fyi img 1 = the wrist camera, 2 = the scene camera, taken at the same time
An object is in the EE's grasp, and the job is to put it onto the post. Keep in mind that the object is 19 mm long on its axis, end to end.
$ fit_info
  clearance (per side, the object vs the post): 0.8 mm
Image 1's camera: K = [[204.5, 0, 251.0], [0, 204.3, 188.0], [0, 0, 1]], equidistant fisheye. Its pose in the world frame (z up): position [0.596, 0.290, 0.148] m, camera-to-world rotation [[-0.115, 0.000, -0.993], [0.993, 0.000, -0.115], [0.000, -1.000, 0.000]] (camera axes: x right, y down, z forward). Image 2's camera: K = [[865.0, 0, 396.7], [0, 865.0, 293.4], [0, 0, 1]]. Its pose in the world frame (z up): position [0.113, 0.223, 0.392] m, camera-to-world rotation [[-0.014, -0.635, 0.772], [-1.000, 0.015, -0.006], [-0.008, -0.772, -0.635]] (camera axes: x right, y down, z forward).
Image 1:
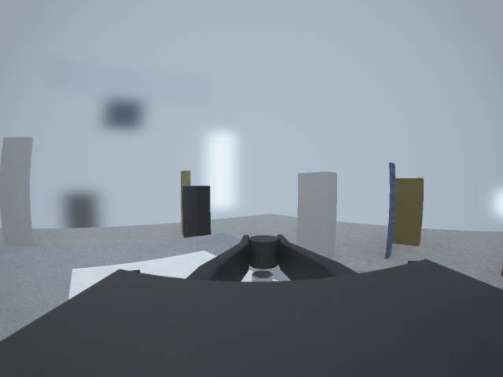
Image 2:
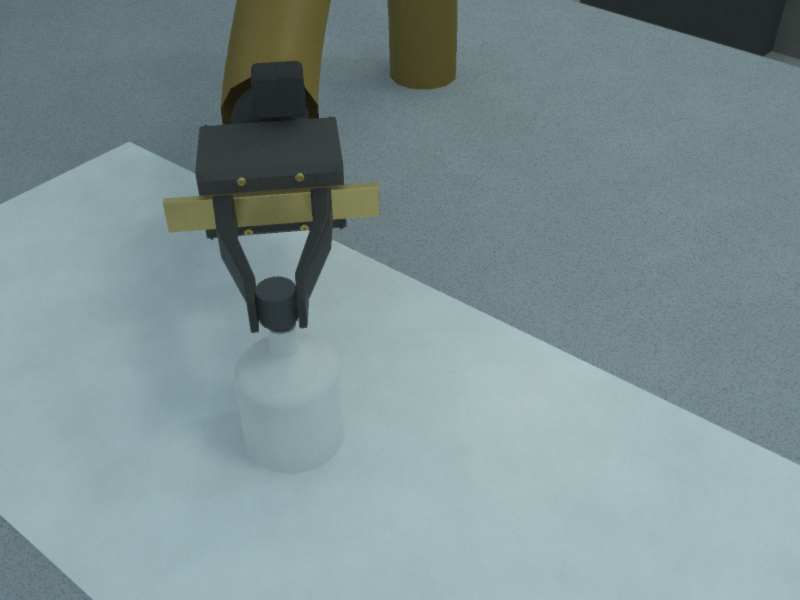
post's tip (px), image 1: (262, 274)
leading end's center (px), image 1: (263, 264)
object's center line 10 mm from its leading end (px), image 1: (263, 250)
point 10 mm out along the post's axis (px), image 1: (262, 261)
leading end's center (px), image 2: (278, 317)
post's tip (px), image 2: (281, 324)
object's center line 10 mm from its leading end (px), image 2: (277, 302)
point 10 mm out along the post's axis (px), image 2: (280, 310)
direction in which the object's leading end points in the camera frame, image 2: [0.01, 0.77, 0.64]
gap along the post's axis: 7 mm
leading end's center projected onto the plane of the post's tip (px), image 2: (280, 327)
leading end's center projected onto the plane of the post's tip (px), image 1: (263, 272)
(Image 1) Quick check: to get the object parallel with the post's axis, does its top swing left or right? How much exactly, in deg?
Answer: 0°
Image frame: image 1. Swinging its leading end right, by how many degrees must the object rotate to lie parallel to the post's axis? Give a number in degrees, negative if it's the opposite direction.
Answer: 0
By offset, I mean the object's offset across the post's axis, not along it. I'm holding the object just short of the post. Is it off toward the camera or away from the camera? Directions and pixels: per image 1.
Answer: It's off away from the camera.
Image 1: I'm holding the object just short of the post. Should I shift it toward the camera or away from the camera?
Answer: I should shift it toward the camera.
